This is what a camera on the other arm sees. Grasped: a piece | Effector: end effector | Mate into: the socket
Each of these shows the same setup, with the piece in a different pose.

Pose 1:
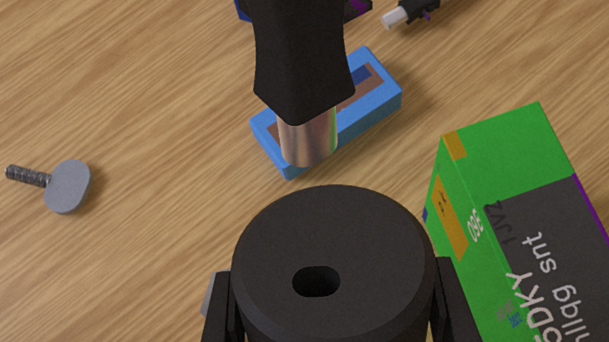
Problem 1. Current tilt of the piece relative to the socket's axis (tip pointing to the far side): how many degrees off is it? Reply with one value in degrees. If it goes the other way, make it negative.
0

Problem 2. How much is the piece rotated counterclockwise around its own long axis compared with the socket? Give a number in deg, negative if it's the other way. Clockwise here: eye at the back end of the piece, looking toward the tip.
35

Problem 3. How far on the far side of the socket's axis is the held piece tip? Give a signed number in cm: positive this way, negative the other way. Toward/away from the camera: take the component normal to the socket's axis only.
0.14
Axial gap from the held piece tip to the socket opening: 3.35 cm

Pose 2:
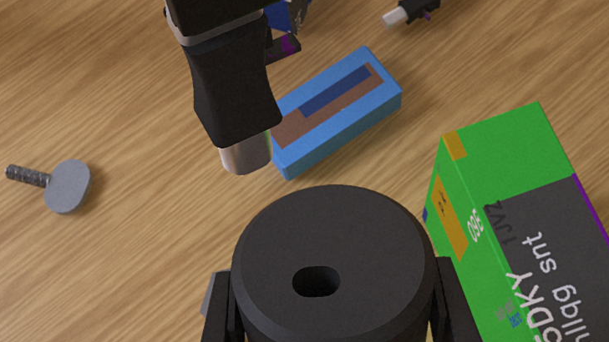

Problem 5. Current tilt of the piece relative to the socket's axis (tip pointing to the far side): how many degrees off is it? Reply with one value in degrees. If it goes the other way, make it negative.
7

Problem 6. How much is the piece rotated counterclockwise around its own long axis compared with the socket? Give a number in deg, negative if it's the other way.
26

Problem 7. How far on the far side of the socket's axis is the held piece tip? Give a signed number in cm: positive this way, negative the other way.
0.91
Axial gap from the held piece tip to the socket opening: 2.55 cm

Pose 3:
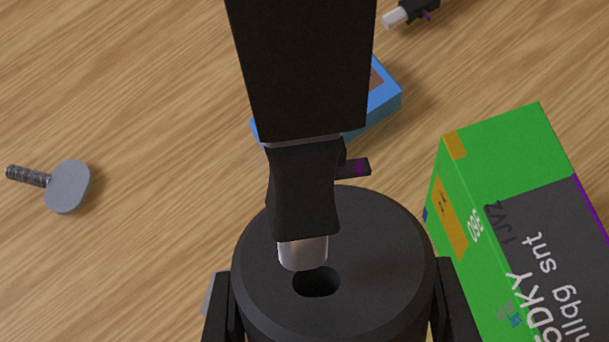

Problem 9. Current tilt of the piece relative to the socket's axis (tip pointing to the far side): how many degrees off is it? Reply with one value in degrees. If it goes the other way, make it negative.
-2

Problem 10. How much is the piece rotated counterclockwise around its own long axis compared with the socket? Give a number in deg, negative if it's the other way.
10

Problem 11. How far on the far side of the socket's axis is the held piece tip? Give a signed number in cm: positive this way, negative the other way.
0.00
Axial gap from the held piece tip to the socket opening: 0.85 cm

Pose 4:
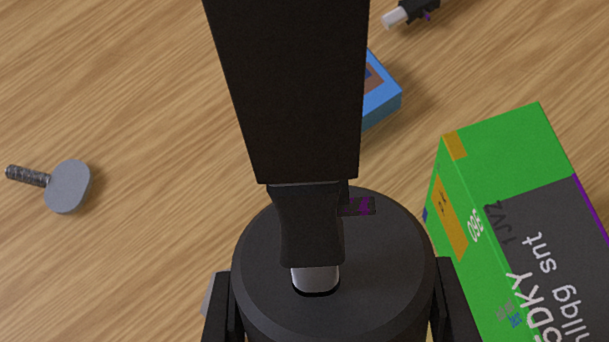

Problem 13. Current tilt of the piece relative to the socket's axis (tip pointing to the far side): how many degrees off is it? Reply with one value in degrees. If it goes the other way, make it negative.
0

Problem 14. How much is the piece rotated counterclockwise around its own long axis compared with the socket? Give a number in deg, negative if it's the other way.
0

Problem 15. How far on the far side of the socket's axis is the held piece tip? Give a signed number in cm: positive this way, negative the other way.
0.00
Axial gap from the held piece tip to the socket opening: 0.11 cm

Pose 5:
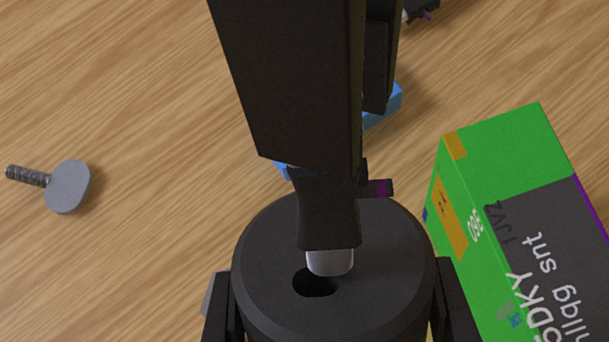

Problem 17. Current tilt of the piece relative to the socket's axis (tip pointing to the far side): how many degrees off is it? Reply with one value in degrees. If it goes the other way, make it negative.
0

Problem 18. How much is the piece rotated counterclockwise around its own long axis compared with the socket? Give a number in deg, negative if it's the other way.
1

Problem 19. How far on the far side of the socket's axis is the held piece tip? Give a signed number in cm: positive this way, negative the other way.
0.22
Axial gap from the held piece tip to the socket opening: 0.25 cm

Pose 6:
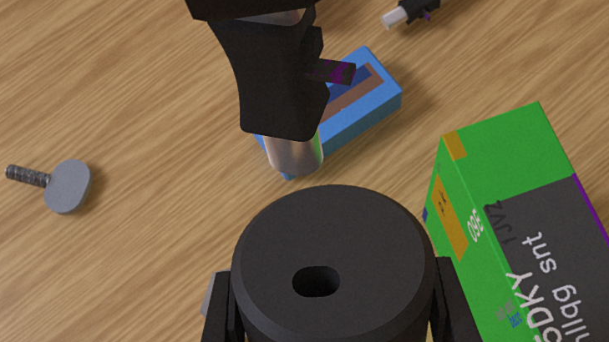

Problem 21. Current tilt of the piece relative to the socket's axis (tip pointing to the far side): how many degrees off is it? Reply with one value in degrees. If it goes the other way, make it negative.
4

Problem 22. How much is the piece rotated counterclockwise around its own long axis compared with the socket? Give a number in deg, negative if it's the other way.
-19

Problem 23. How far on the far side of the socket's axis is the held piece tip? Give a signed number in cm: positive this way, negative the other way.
0.43
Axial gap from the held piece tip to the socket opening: 2.85 cm

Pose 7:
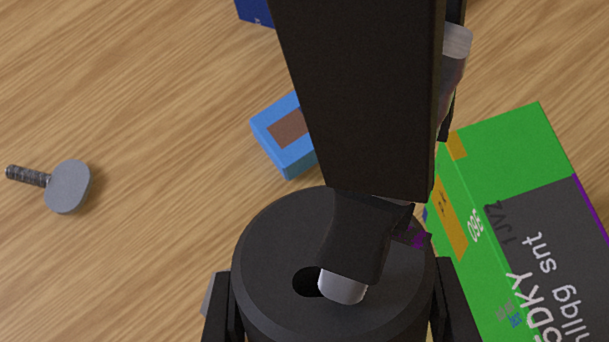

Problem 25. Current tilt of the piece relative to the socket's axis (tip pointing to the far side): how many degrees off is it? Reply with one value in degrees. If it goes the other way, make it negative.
1

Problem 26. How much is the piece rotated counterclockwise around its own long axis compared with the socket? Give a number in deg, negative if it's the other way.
-20

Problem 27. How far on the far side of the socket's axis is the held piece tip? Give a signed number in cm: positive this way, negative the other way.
-0.36
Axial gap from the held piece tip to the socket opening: 0.28 cm

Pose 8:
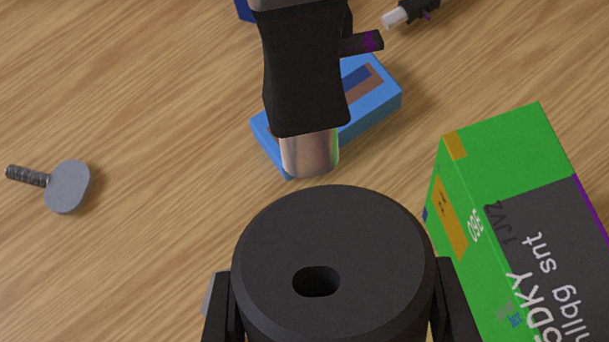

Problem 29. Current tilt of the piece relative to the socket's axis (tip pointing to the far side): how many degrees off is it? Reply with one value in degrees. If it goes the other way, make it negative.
0

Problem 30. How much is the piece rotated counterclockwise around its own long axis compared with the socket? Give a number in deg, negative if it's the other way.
11

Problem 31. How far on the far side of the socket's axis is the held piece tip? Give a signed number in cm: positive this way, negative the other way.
0.20
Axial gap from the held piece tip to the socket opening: 3.00 cm
